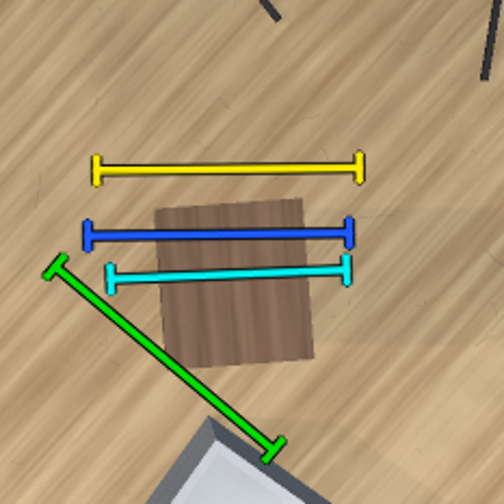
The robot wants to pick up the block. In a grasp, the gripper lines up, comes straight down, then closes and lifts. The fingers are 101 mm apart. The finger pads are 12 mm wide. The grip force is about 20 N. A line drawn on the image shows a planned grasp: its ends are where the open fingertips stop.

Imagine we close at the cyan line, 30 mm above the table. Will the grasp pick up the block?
Yes.
